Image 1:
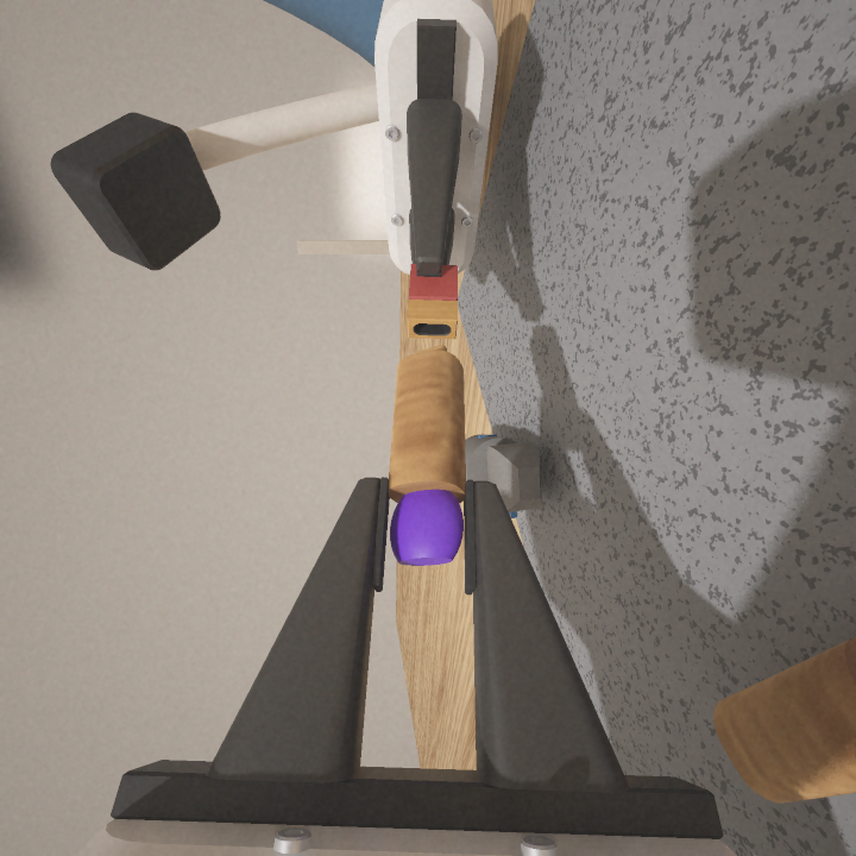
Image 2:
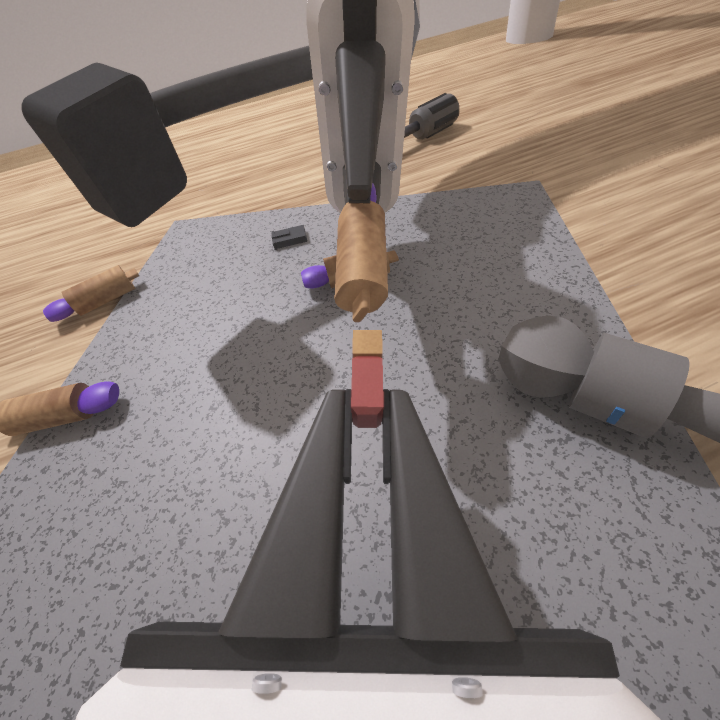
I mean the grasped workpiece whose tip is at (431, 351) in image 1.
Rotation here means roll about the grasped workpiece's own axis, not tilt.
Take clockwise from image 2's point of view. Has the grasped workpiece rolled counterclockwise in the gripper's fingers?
no
